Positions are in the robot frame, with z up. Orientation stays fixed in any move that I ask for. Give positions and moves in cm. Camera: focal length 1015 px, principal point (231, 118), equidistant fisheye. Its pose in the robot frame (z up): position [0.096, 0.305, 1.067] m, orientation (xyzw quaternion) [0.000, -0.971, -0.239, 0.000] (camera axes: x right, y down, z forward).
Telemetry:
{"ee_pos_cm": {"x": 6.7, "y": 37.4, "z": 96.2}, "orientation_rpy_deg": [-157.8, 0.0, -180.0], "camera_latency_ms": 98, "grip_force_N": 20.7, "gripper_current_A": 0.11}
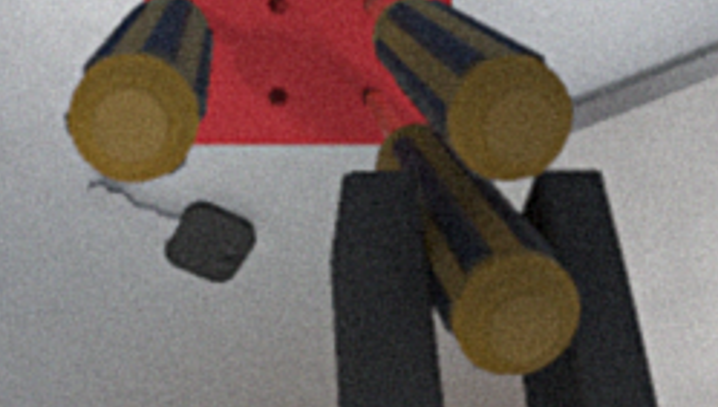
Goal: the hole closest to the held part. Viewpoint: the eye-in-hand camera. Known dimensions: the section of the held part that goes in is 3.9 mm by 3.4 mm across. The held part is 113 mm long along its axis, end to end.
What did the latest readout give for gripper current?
0.11 A
